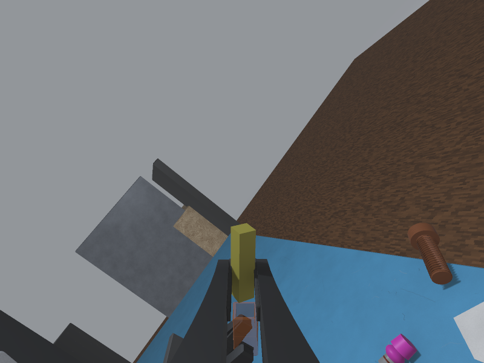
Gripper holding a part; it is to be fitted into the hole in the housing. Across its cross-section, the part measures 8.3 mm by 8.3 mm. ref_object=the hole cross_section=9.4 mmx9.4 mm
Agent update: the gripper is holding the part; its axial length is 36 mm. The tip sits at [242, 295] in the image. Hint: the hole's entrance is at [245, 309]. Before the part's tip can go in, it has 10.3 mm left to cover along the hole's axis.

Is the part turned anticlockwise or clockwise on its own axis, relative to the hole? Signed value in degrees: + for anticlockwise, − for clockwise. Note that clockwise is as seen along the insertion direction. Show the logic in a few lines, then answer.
Across its tip, its midline runs from [234, 298] to [249, 292]
Matched to the hole, that would run from [233, 295] to [250, 295]
So it's rolled about 29° anticlockwise
Final answer: 29

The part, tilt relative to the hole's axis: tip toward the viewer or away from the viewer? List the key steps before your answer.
If it were straight, the part would be seen about 50° from end-on
It's seen about 52° from end-on
Its back end leans 52 - 50 = 2° away from the viewer, so its tip points toward the viewer
Final answer: toward

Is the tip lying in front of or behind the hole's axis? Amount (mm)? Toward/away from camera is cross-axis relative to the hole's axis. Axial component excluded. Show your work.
Tip at [242, 295], hole at [245, 309]
Gap along the axis ≈ 10.3 mm
Pushed straight in, it lands at [242, 312]
Its miss has a component of 2.3 px toward the viewer
Scale that way ≈ 1.46 px/mm
Offset = 2.3 / 1.46 = 1.6 mm
Final answer: in front, 1.6 mm

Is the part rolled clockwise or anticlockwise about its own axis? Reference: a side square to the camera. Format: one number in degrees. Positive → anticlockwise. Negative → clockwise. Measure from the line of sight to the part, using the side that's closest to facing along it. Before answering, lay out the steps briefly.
Across its tip, its midline runs from [234, 298] to [249, 292]
Square to the camera, that would run from [233, 295] to [250, 295]
So it's rolled about 30° anticlockwise
Final answer: 30

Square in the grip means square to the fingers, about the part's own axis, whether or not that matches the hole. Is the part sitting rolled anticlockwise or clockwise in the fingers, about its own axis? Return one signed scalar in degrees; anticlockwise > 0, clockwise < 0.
29
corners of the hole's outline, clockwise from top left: [235, 303], [254, 303], [255, 316], [235, 317]
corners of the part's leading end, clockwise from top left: [230, 293], [245, 288], [253, 297], [238, 303]
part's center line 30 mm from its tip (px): [243, 240]
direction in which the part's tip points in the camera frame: [-0.01, 0.95, 0.32]
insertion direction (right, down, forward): [0.02, 0.94, 0.35]
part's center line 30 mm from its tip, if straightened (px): [241, 241]
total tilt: 3°
